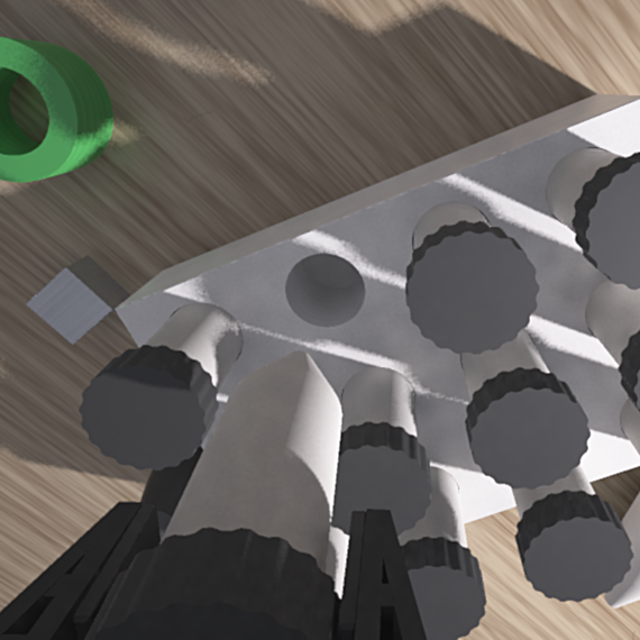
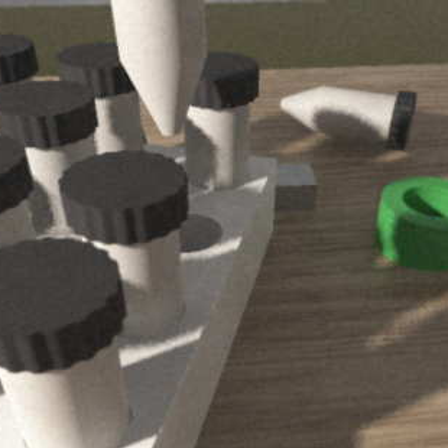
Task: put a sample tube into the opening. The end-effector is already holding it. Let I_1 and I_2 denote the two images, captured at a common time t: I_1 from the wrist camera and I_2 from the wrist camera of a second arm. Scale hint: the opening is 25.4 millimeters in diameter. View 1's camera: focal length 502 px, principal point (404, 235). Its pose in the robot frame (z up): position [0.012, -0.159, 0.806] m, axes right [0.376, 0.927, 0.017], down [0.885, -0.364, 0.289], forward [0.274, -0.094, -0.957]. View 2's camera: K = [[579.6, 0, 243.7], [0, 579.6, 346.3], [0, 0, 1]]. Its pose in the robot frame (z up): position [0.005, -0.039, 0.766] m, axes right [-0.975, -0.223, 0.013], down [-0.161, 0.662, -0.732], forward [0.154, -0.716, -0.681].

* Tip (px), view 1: (299, 361)
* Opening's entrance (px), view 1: (325, 291)
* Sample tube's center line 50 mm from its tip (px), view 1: (254, 523)
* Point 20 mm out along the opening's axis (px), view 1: (315, 319)
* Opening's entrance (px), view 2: (185, 232)
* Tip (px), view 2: (171, 131)
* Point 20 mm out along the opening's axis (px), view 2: (182, 178)
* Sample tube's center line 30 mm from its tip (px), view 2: (160, 25)
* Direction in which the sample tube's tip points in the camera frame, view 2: [0.01, 0.71, 0.70]
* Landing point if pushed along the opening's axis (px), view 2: (178, 224)
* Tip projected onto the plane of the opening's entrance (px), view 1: (318, 306)

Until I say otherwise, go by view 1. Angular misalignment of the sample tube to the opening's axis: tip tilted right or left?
Left

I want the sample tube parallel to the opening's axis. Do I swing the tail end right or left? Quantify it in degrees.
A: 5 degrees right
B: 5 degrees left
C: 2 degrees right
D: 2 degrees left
D

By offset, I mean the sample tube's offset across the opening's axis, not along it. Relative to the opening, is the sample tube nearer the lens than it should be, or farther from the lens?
Farther

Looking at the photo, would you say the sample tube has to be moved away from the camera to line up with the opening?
No
